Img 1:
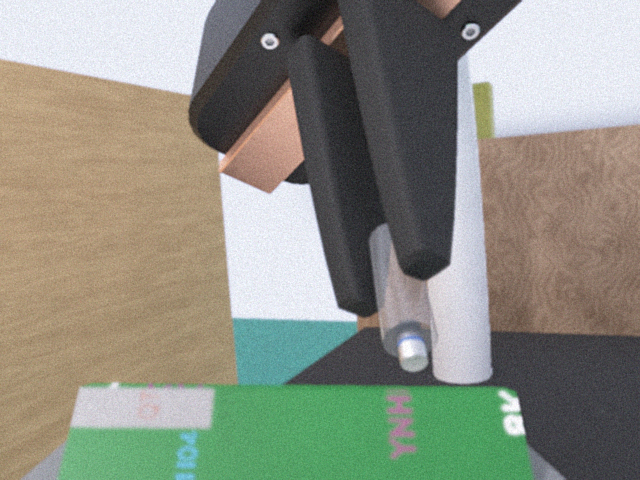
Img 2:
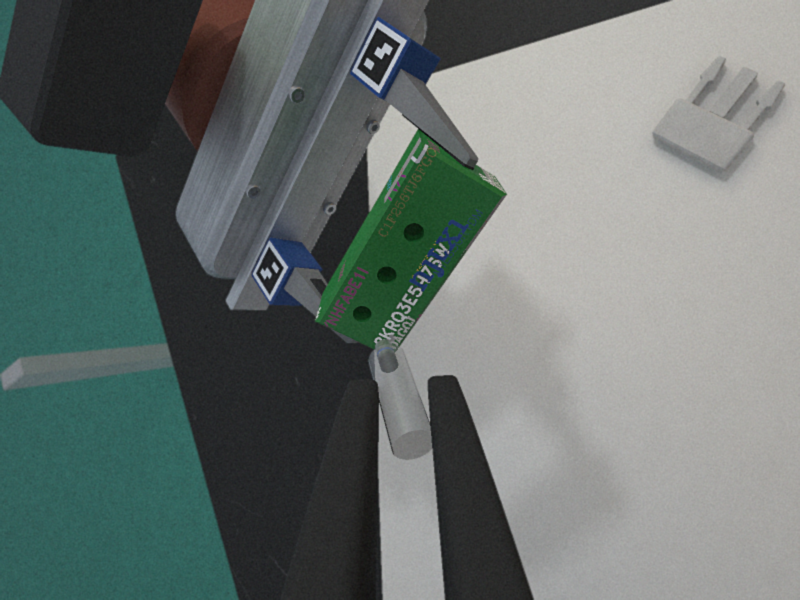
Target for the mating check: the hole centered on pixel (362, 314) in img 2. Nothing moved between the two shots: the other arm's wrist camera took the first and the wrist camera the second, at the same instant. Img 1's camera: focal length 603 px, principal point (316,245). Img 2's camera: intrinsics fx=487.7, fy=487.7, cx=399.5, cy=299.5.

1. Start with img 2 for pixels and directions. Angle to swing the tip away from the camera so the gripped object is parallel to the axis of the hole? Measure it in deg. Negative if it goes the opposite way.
5.8
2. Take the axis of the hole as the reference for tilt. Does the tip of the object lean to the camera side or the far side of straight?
It leans to the camera side, by 5.8°.
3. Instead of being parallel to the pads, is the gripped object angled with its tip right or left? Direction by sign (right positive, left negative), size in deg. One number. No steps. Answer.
-12.1
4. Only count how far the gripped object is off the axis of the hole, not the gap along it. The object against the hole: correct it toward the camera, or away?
toward the camera
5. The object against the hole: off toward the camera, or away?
away
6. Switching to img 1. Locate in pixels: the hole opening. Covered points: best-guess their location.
(430,411)
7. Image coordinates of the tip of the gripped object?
(414,363)
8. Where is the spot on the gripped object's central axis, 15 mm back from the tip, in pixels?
(403,300)
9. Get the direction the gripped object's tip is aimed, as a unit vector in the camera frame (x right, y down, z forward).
[0.02, 0.64, -0.77]
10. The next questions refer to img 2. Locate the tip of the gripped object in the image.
(383,345)
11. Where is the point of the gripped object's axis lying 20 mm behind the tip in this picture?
(400,400)
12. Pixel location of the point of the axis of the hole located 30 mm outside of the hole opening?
(354,380)
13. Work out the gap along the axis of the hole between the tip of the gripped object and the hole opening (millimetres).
11.1
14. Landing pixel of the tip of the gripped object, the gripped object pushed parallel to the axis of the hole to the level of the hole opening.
(383,323)
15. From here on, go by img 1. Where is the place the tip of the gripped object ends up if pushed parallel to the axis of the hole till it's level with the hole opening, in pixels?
(421,427)
